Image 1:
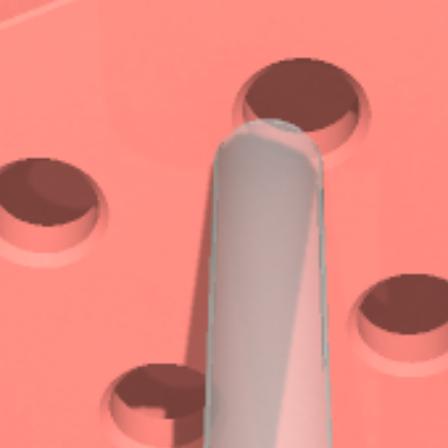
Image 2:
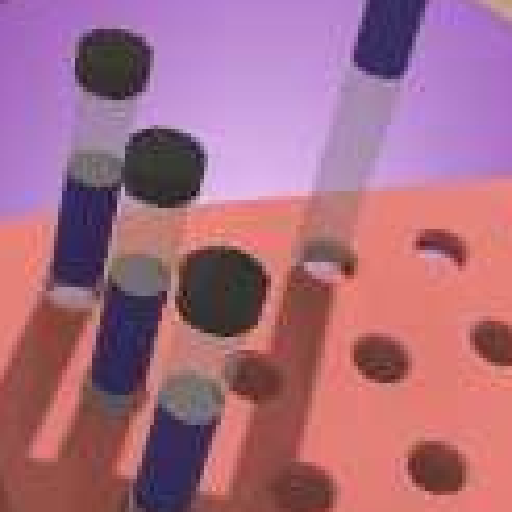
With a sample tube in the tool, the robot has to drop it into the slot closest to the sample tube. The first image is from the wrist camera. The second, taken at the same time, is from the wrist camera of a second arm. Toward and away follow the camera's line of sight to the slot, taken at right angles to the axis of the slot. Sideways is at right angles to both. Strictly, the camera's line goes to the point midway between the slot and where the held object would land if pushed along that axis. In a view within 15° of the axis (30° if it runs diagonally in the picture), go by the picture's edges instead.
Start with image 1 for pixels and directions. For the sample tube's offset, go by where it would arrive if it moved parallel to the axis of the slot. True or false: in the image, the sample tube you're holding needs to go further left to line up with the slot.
False
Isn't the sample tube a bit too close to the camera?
No
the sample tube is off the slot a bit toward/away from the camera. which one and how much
away, 3.0 mm
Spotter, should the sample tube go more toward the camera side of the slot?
Yes
